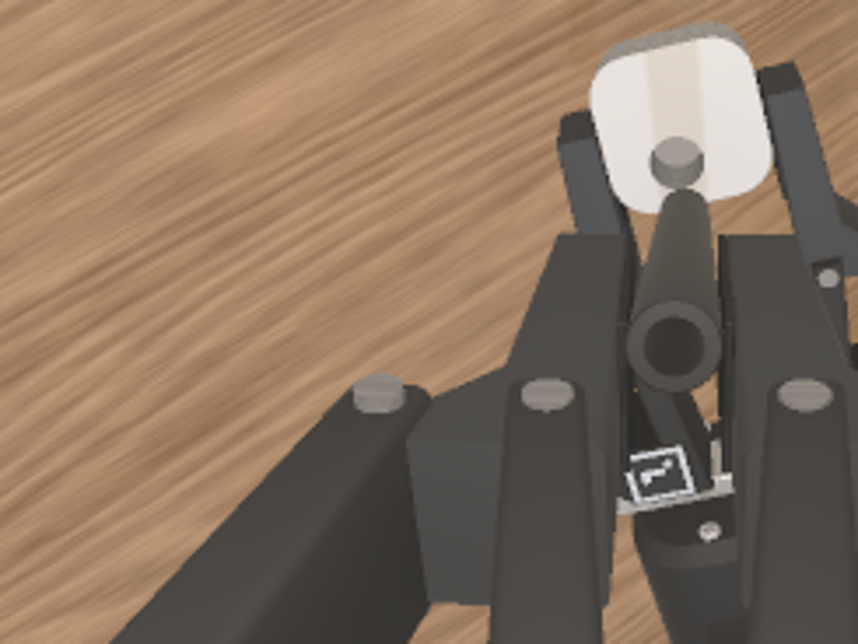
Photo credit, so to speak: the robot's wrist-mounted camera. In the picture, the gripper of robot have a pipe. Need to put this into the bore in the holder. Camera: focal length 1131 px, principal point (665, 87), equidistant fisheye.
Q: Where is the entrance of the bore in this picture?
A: (676, 163)

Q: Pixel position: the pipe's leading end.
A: (684, 212)

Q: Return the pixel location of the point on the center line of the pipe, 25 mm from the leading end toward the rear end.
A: (683, 229)

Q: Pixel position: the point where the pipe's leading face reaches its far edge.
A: (684, 237)

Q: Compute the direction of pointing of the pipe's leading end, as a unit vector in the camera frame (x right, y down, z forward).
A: [0.03, -0.01, 1.00]

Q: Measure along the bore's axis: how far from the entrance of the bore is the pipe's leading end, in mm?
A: Can't tell exactly from this far: roughly 0 to 12 mm. A closer look would settle it.

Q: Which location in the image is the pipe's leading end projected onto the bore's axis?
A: (676, 175)

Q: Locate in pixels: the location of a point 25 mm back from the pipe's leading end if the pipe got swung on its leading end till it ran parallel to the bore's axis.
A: (684, 256)

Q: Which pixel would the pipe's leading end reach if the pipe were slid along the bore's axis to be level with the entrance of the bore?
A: (684, 199)

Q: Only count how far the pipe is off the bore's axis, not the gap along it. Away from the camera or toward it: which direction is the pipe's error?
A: Away from the camera.

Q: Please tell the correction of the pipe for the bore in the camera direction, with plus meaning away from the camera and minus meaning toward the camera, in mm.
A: -8 mm

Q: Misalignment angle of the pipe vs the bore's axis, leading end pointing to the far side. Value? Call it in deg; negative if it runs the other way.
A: 12

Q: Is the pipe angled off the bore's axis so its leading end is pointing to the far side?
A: yes

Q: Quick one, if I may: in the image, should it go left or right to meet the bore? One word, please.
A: left

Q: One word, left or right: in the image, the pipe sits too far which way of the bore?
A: right

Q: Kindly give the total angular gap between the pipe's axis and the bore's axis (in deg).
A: 12
